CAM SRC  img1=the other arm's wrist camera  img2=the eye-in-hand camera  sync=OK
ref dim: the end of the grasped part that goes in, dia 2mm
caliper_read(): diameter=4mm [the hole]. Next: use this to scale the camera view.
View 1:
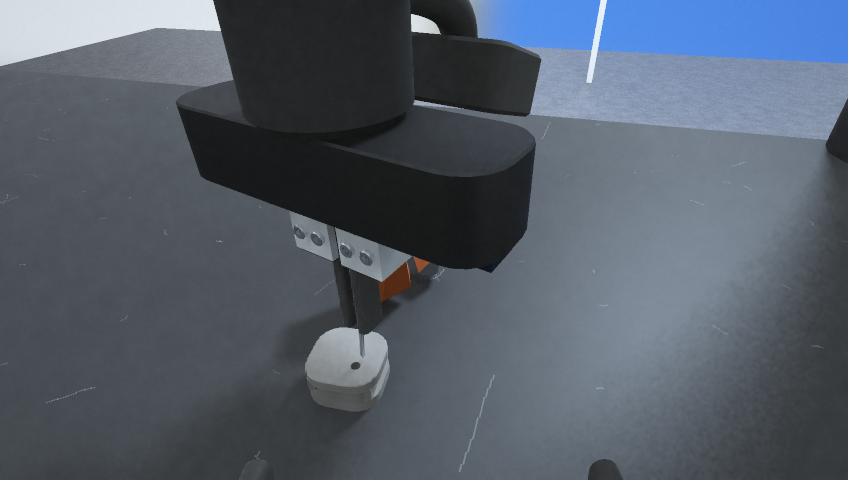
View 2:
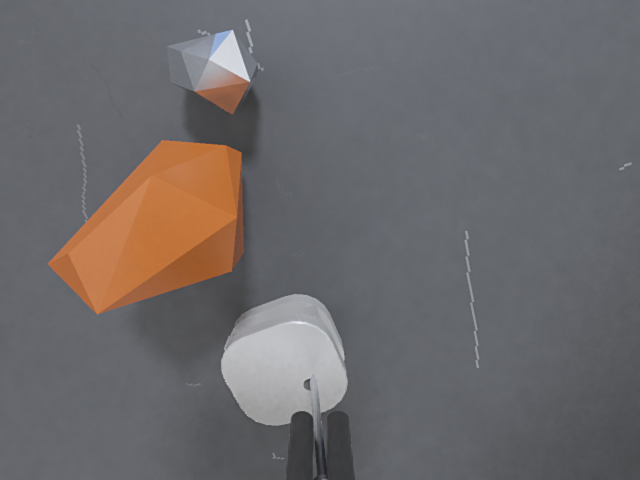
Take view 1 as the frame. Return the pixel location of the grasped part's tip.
(363, 358)

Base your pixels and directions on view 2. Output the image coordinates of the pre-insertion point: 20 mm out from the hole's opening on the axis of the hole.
(310, 447)

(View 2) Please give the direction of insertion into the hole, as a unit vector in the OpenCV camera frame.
[-0.02, -0.32, 0.95]

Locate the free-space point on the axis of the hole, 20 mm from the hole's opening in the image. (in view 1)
(350, 329)

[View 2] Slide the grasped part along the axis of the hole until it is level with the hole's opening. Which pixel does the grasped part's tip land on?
(312, 372)

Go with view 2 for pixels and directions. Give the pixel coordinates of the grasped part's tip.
(312, 373)

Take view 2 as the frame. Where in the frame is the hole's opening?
(310, 384)

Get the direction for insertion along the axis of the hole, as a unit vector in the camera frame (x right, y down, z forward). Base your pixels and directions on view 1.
[0.01, 0.82, 0.57]

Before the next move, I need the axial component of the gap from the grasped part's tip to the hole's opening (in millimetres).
0.7

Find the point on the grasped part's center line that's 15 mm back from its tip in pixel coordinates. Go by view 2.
(316, 417)

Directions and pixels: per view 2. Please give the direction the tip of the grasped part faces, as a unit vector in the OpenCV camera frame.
[-0.08, -0.31, 0.95]

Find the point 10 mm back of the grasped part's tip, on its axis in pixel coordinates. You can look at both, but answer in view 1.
(361, 342)

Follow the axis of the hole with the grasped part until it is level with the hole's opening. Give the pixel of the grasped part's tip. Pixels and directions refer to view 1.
(363, 360)

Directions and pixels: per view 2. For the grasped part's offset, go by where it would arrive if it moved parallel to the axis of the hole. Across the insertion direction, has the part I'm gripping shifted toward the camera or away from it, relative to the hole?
It has shifted toward the camera.

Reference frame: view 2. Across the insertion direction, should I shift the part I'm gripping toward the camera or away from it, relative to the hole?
I should shift it away from the camera.

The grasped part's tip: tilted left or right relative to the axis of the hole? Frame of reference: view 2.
Left

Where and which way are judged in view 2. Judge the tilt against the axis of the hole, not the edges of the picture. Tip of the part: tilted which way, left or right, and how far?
3.4° to the left

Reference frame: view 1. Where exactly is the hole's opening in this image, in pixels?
(355, 365)
